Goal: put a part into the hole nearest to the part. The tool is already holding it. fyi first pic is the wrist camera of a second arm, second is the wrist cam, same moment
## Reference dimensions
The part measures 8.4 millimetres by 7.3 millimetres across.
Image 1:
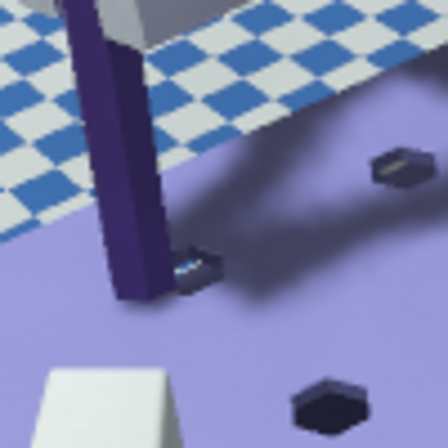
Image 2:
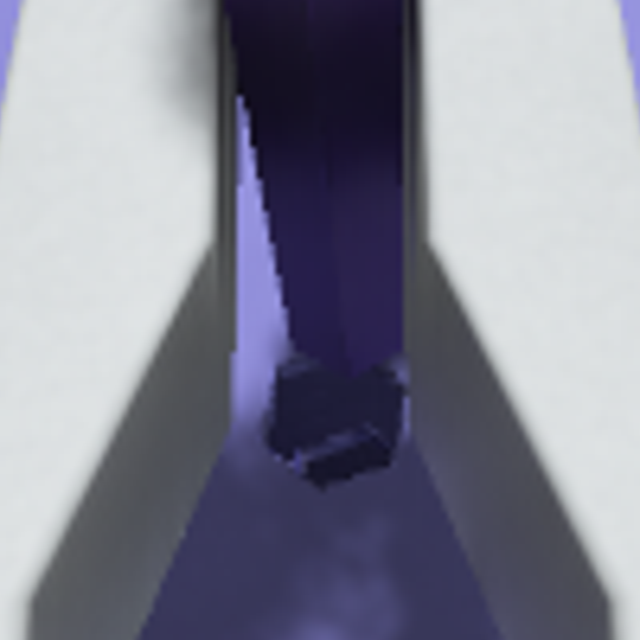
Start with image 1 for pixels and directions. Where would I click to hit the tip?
[143, 283]
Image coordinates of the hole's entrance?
[188, 270]
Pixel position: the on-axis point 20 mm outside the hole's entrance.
[159, 129]
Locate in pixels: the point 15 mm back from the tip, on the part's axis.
[124, 171]
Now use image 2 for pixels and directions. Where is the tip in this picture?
[349, 314]
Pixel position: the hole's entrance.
[333, 412]
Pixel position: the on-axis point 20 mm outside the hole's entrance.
[302, 288]
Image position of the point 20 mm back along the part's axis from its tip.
[338, 212]
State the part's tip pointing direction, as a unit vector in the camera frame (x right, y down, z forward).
[0.04, 0.41, 0.91]
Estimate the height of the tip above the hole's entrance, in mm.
1
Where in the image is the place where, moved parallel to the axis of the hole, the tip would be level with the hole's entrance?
[350, 321]
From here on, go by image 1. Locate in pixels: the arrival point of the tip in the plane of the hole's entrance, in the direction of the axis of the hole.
[145, 291]
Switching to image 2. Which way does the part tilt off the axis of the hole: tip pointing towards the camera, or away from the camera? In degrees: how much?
6° away
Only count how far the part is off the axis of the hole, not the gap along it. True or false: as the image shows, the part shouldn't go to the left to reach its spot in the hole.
False
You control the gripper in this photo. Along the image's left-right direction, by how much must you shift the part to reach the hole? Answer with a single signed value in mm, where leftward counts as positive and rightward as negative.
+2 mm
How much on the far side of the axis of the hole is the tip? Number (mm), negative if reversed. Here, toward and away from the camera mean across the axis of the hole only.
6
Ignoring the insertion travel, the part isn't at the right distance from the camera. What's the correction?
Bring it closer to the camera.
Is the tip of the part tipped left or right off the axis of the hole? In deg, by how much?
2° left
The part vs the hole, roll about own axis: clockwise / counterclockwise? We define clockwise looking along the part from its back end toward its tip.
counterclockwise
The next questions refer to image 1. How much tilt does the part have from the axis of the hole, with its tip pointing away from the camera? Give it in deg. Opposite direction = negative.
-6
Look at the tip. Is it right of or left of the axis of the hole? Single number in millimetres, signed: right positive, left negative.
-6
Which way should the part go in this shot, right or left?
It should go right.
